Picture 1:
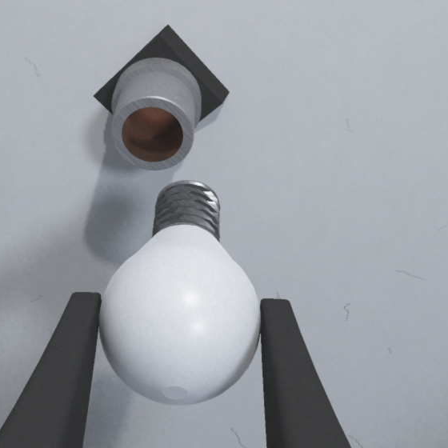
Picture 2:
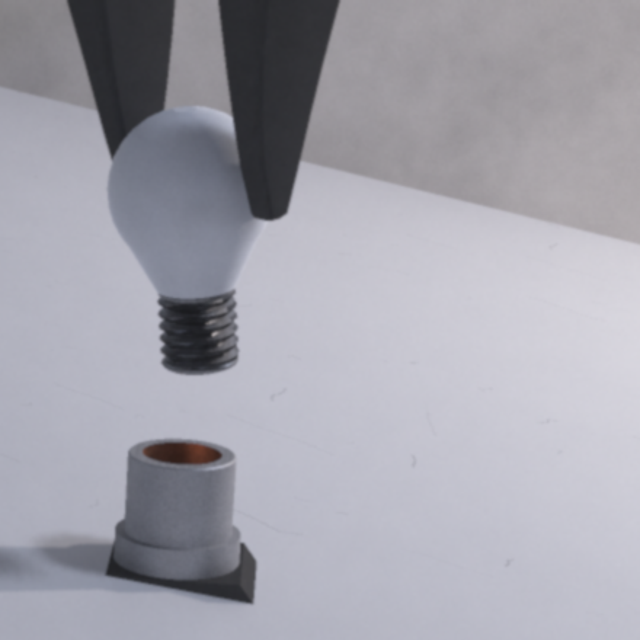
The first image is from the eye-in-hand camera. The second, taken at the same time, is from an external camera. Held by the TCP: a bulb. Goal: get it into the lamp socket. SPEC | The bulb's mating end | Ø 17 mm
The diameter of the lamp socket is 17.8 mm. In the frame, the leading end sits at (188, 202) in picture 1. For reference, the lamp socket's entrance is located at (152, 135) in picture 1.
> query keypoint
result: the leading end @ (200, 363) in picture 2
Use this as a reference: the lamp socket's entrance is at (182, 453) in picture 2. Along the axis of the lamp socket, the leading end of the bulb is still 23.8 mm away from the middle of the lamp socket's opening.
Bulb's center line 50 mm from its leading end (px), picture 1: (176, 371)
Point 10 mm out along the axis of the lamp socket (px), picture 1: (149, 152)
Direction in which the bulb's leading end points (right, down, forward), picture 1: [0.05, -0.67, 0.74]
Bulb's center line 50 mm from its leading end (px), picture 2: (186, 131)
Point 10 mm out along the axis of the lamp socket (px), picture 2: (184, 409)
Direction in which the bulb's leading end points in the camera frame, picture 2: [0.08, 0.92, 0.39]
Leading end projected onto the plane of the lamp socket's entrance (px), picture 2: (194, 470)
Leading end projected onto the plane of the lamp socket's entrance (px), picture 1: (189, 157)
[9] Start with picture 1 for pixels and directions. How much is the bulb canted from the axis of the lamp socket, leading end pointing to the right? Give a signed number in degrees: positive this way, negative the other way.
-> 1
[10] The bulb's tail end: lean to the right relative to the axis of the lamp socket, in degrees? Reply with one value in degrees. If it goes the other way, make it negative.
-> -1
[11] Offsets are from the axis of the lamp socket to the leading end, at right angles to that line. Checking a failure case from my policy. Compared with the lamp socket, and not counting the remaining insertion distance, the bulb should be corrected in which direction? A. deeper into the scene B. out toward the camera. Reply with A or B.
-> B
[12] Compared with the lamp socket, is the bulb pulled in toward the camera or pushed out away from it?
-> Pushed out
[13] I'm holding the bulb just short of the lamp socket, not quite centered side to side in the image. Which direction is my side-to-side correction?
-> Leftward.
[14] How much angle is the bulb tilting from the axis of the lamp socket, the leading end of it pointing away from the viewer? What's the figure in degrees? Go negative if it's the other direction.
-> -8
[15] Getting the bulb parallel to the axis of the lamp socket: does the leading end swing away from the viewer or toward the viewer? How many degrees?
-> Away, 8°
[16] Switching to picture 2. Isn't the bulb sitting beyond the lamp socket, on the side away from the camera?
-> No
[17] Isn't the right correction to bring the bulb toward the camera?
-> No
